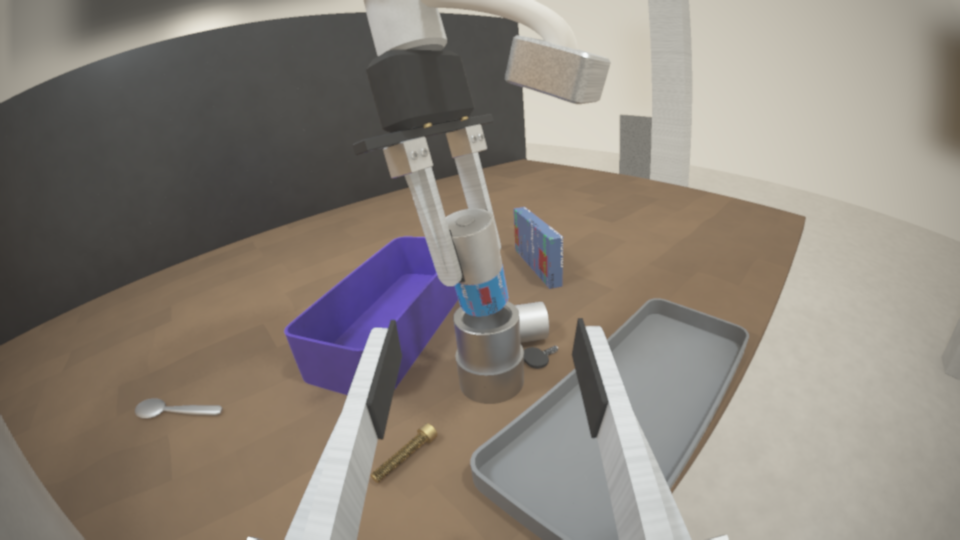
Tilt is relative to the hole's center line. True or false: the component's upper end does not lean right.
true
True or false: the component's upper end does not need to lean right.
false
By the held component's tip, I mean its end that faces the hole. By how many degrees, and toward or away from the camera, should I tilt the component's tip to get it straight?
9.6 degrees, toward the camera.
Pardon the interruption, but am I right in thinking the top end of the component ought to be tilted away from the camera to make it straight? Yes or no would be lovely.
Yes
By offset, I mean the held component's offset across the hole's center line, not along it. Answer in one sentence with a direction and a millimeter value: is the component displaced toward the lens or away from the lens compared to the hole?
It is displaced 2 mm toward the lens.
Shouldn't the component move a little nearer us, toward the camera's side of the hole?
No
